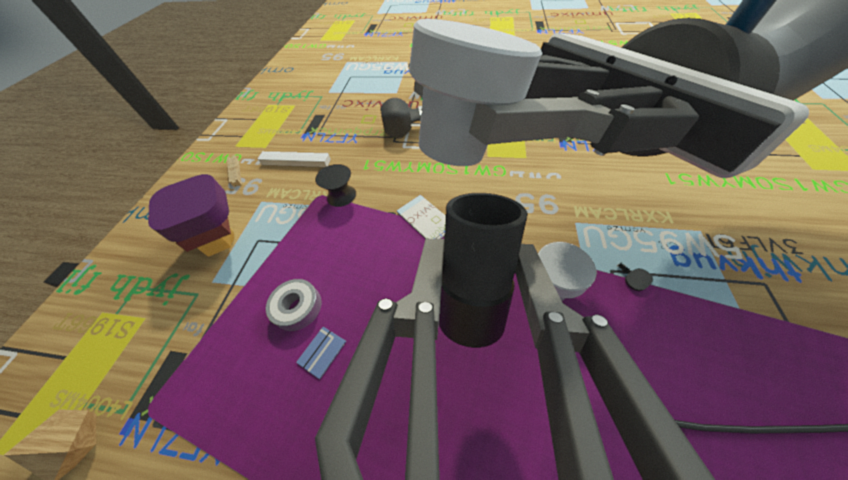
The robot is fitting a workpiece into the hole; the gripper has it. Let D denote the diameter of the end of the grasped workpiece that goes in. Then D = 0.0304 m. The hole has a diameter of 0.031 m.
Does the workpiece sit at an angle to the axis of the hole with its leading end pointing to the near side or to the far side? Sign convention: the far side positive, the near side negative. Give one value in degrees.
9
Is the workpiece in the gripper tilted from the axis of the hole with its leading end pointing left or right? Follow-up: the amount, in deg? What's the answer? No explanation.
left, 11°
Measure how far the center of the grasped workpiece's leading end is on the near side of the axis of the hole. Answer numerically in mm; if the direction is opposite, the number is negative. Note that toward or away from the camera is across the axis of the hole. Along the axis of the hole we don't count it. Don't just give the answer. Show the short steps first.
Leading end at [450, 149], hole at [486, 208]
Gap along the axis ≈ 24.9 mm
Pushed straight in, it lands at [448, 203]
Its miss has a component of 2.3 px to the far side
Scale that way ≈ 0.95 px/mm
Offset = 2.3 / 0.95 = 2.4 mm
Final answer: -2.4
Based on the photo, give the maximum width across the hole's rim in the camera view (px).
70 px
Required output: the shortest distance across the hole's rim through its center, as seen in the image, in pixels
30 px
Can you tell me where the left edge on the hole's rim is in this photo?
[451, 205]
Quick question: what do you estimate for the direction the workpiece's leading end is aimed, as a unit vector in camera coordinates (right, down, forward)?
[-0.16, 0.71, 0.68]
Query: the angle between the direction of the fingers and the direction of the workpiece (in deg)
90°
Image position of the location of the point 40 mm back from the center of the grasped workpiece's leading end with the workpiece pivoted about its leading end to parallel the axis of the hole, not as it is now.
[457, 32]
